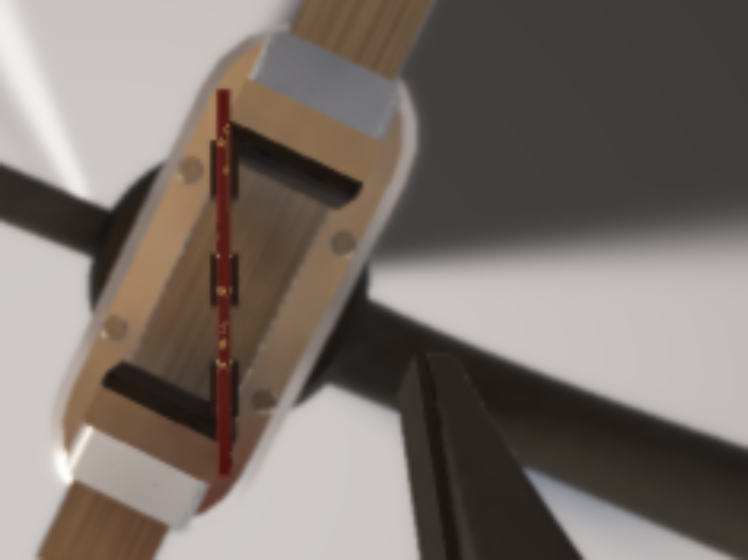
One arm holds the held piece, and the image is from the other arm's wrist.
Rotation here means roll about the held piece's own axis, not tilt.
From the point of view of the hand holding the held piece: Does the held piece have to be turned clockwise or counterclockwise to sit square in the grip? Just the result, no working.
Counterclockwise
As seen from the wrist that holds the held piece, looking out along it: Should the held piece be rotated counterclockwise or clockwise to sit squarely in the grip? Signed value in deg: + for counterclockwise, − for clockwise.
26
